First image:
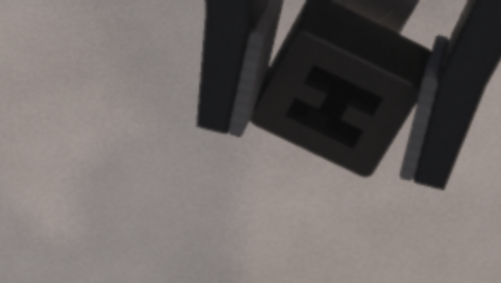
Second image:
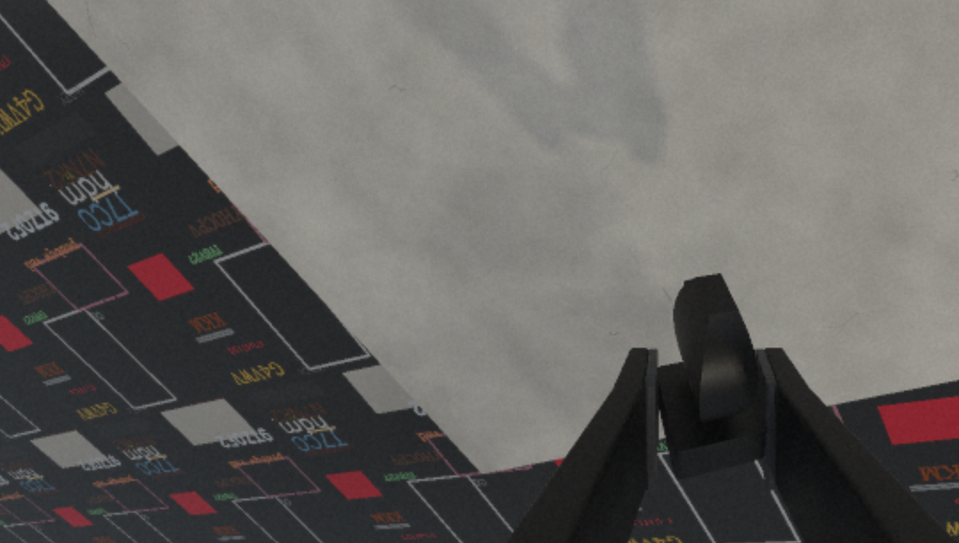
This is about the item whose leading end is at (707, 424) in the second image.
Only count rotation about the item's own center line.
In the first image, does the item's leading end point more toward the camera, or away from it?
Toward
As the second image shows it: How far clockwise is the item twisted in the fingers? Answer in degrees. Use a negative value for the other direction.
-14
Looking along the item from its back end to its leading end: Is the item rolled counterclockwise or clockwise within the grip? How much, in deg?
14 deg counterclockwise
